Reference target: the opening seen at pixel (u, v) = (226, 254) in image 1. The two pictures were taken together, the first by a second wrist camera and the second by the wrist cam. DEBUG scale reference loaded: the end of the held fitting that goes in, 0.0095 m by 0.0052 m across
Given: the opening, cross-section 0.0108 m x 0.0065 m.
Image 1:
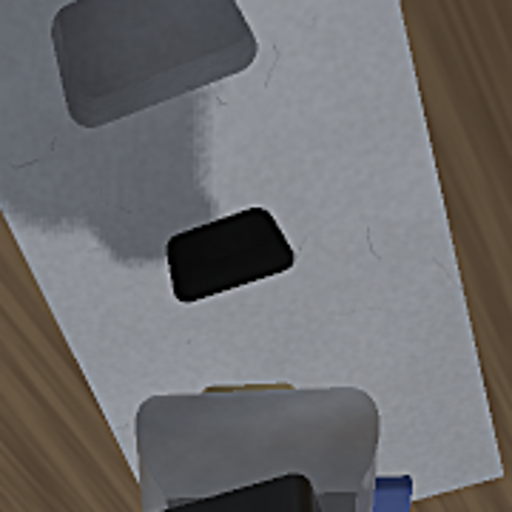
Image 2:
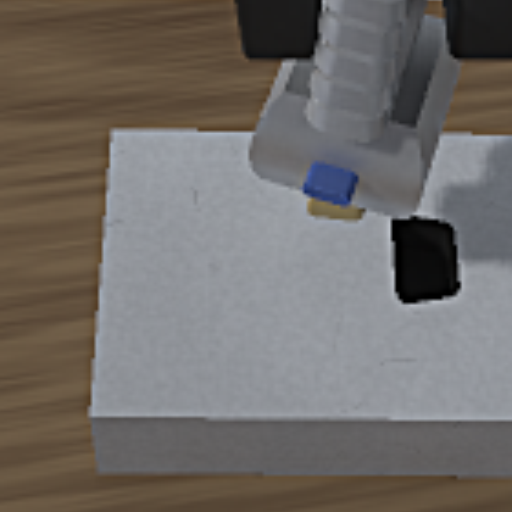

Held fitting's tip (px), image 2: (345, 185)
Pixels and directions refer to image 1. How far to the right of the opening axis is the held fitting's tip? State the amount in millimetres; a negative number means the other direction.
0.5
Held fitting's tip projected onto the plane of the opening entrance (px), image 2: (338, 244)
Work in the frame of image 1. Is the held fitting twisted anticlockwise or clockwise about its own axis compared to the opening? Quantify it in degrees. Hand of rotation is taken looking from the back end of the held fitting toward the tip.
Clockwise, 17.6°
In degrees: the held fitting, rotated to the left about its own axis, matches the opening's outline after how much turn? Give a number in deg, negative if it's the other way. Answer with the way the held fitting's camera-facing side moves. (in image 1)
17.6
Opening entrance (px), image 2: (425, 258)
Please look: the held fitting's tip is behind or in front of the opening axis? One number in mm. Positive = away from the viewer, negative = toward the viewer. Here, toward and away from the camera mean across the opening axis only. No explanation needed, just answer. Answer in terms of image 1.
8.8
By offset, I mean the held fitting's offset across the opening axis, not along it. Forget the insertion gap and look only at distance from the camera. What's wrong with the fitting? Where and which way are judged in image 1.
Too far from the camera.
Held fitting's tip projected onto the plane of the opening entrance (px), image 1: (241, 343)
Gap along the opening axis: 10.1 mm
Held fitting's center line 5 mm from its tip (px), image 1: (251, 445)
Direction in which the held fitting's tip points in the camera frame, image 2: [-0.06, 0.61, 0.79]
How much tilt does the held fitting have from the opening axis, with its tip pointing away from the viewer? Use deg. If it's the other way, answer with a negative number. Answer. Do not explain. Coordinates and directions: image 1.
2.1
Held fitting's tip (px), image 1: (247, 410)
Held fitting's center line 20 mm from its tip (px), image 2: (370, 46)
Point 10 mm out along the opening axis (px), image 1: (232, 317)
